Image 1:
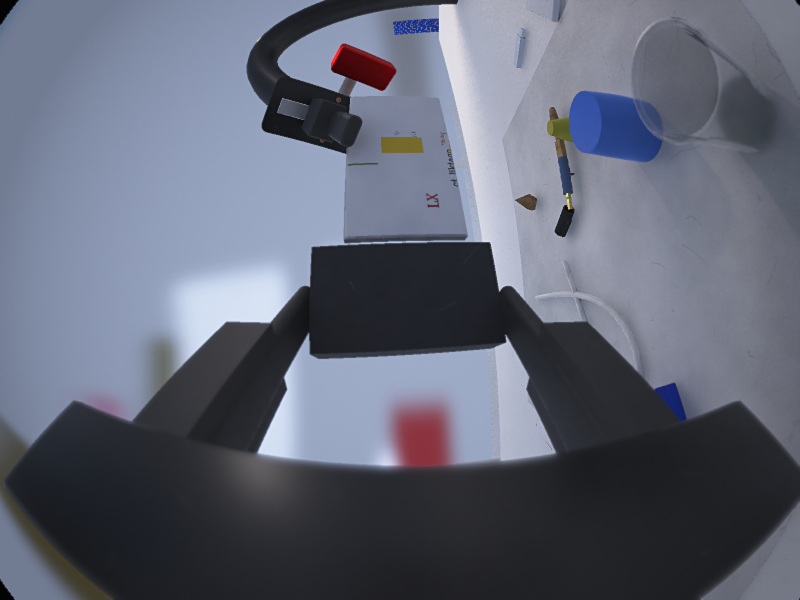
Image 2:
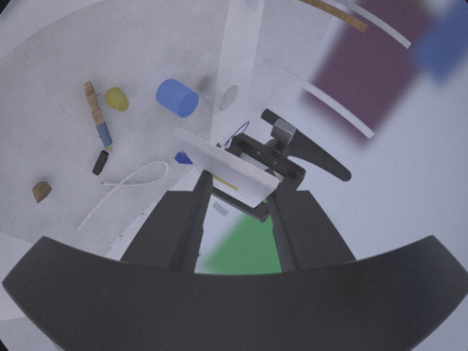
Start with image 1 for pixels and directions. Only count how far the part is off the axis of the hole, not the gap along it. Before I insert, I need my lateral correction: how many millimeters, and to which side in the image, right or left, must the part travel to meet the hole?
3 mm, left

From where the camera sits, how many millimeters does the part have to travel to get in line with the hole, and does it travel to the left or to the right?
3 mm, to the left

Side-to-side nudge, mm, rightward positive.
-3 mm
